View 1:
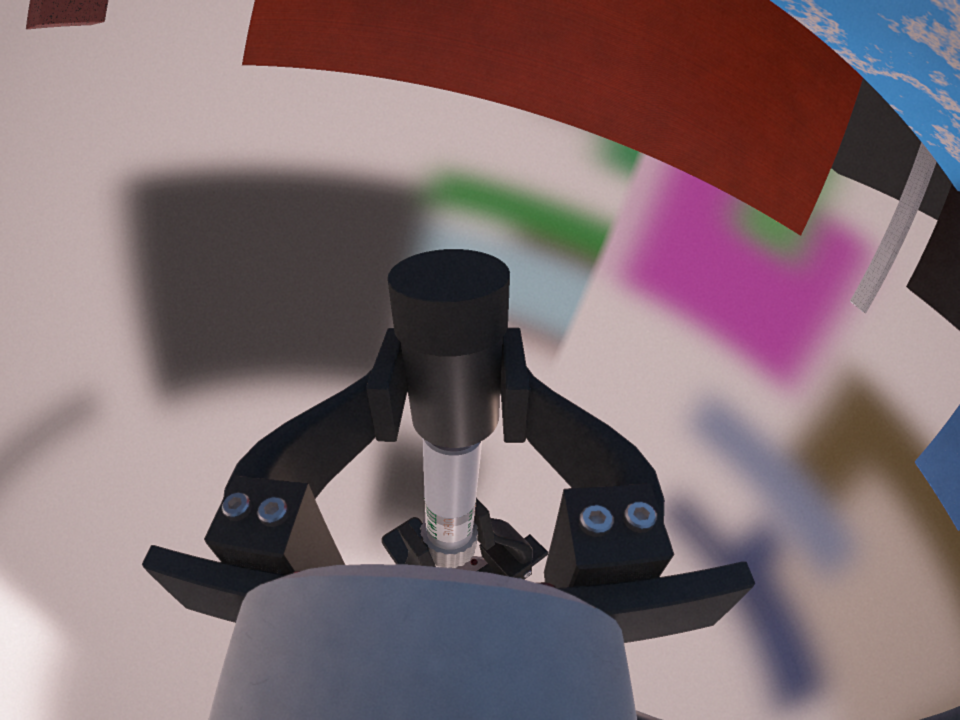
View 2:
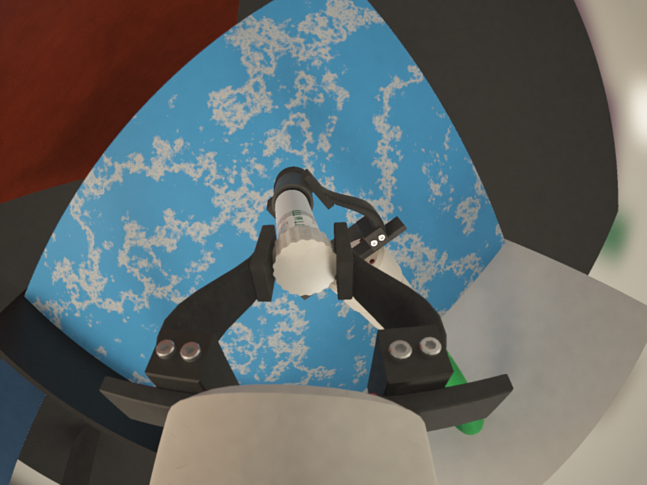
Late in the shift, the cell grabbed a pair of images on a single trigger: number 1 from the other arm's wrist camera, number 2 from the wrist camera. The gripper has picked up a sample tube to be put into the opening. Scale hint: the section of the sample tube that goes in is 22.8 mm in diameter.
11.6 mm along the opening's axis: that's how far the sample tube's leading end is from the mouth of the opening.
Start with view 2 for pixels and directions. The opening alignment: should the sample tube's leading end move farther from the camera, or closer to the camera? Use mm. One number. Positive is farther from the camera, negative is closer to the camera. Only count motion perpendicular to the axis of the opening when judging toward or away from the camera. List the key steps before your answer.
View 2: tip at (291, 205), opening at (292, 204)
View 1: tip at (452, 431), opening at (455, 414)
Let g be the gap along the axis, d the offset away from view 2's camera, and s the offset to the right in view 2
s ≈ -0.6 mm
In view 2 it looks 0.9 mm out along the axis: 0.33 g + 0.94 d = 0.9
In view 1 it looks 6.3 mm out along the axis: 0.71 g + 0.56 d + 0.43 s = 6.3
Solving: g = 11.7 mm, d = -3.2 mm
Answer: 3.2
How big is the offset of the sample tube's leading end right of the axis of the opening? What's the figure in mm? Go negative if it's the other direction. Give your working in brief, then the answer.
Tip at (291, 205), opening at (292, 204)
Gap along the axis ≈ 11.6 mm
Pushed straight in, it lands at (291, 199)
Its miss has a component of 0.9 px left
Scale that way ≈ 1.36 px/mm
Offset = 0.9 / 1.36 = 0.7 mm
Answer: -0.7
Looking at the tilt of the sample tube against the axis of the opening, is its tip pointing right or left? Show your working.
Tip at (291, 205)
50 mm back along its center line: (298, 235)
If it were straight, that would be at (290, 236)
The difference has a component of 8.2 px right
At about 1.88 px/mm, that's 8.2 / 1.88 = 4.4 mm
Its back end leans asin(4.4 / 50) = 5° that way, so its tip points left
Answer: Left
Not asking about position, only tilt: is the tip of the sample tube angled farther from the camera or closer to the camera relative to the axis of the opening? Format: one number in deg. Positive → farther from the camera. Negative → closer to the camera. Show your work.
Tip at (291, 205)
50 mm back along its center line: (298, 235)
If it were straight, that would be at (290, 236)
The difference has a component of 0.8 px closer to the camera
At about 1.7 px/mm, that's 0.8 / 1.7 = 0.5 mm
Its back end leans asin(0.5 / 50) = 1° that way, so its tip points farther from the camera
Answer: 1
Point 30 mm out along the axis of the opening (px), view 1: (458, 467)
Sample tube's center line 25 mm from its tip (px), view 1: (451, 474)
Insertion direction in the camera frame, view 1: [0.00, -0.80, -0.61]
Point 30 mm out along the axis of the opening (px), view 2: (292, 219)
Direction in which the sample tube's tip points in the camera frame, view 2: [-0.17, -0.44, 0.88]
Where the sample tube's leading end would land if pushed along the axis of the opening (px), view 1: (451, 409)
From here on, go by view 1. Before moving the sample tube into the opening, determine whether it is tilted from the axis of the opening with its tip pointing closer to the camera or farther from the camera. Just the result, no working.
Farther
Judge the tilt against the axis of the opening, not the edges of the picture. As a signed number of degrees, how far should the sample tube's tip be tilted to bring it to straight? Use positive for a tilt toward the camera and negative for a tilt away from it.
+3°
